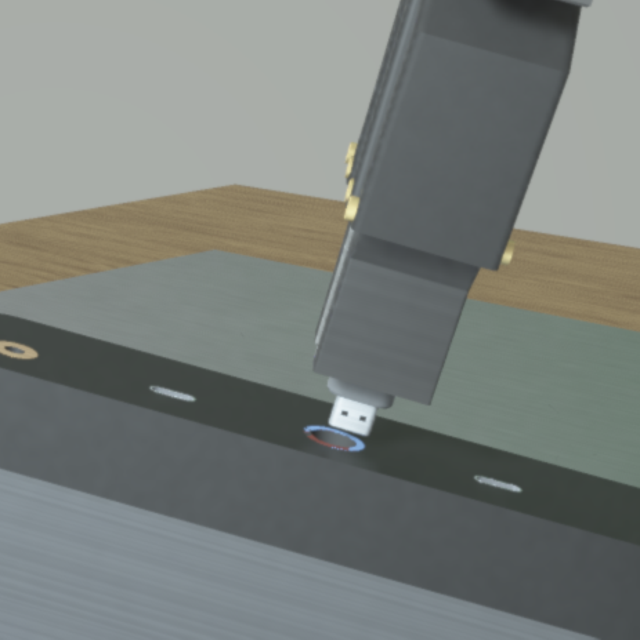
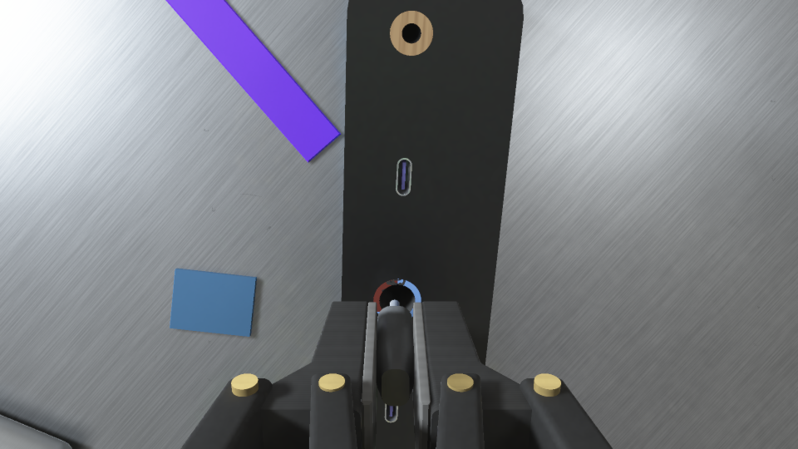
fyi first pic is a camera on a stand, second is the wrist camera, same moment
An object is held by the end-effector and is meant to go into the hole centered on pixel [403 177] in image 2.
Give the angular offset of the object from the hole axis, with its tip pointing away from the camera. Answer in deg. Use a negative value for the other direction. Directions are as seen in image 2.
-1

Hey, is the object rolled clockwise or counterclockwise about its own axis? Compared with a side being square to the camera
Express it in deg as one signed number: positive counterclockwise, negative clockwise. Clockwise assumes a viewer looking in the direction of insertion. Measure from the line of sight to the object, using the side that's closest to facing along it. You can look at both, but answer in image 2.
-1

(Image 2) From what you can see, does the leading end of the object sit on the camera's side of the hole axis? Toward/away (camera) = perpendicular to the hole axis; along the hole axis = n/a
no

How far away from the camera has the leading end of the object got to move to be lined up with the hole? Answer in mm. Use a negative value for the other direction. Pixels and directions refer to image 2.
-34.6

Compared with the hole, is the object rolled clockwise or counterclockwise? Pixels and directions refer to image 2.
counterclockwise
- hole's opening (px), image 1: (172,393)
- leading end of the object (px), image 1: (348,429)
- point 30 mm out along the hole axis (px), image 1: (209,250)
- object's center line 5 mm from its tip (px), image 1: (356,406)
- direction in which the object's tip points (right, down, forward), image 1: [-0.25, 0.93, 0.27]
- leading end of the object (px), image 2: (394,313)
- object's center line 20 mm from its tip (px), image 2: (395,359)
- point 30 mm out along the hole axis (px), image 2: (411,219)
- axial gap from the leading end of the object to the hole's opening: 2.8 mm
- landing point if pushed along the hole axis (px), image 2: (394,308)
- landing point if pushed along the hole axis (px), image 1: (345,442)

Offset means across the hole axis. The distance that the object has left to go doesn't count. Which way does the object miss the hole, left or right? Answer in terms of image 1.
right
